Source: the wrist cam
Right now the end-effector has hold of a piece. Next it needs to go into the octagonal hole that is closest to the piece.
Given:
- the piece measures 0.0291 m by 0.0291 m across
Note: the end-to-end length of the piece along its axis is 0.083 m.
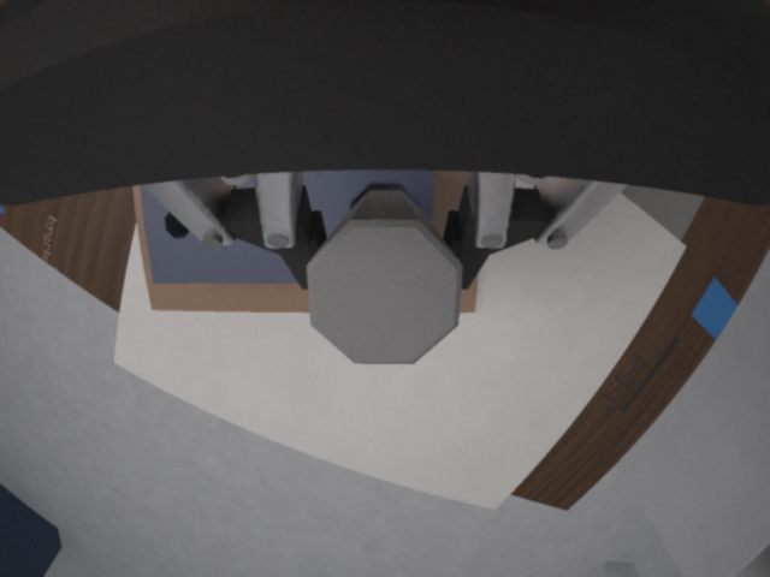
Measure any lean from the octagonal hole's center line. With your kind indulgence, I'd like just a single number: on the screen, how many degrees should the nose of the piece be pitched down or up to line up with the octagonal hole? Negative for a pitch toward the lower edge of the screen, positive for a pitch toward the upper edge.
+2°
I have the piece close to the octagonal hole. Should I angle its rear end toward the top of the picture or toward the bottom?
Bottom
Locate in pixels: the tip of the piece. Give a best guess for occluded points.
(385, 227)
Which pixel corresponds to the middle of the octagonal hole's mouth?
(385, 216)
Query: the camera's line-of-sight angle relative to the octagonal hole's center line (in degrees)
10
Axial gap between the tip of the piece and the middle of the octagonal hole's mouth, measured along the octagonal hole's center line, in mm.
Hard to tell from nearly end-on: roughly 21 to 40 mm. A side view would settle it.
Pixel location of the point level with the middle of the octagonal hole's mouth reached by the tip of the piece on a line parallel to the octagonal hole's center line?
(385, 216)
